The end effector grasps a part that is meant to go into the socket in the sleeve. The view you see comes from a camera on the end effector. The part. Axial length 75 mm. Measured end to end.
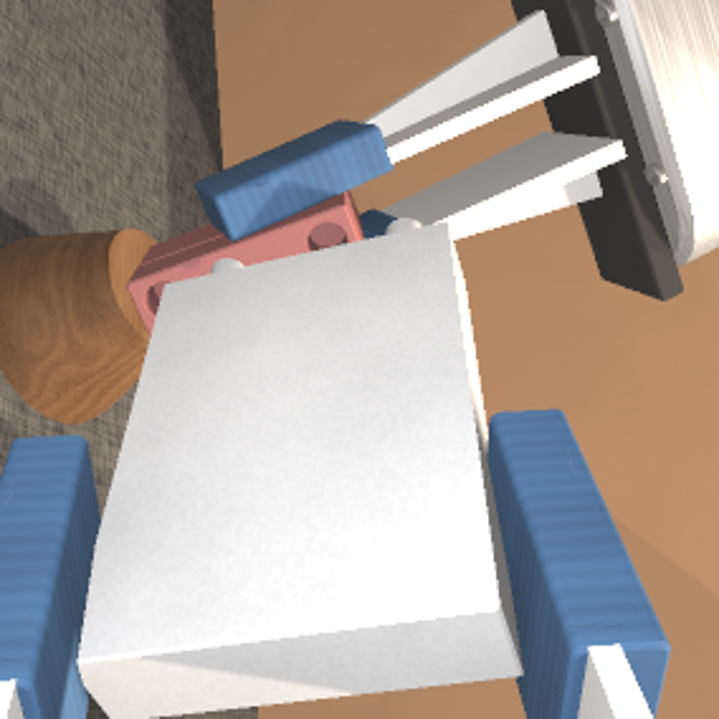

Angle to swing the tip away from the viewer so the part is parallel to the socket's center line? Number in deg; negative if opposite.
19

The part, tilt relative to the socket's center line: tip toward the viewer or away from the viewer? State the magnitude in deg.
toward, 19 deg

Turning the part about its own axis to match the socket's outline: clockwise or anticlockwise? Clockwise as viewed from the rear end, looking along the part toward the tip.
anticlockwise

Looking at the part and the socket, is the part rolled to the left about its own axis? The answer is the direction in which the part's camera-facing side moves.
no

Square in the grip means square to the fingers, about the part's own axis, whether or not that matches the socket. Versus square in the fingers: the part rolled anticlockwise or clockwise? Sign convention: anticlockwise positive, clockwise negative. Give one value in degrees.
16

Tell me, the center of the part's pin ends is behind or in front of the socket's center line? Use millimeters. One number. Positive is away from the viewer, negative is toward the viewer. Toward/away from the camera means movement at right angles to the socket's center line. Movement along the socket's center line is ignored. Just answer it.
-7.9

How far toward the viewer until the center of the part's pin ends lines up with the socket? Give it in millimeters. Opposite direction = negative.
-7.9

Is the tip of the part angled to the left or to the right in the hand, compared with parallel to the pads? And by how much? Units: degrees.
right, 6 deg

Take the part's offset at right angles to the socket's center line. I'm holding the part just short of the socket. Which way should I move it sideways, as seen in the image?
Left.

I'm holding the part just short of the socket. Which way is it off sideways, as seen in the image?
Right.
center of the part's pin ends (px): (315,251)
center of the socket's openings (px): (244,272)
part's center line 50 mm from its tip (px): (300,483)
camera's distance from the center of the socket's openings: 17.1 cm
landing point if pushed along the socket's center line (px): (315,242)
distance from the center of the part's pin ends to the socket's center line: 14.1 mm
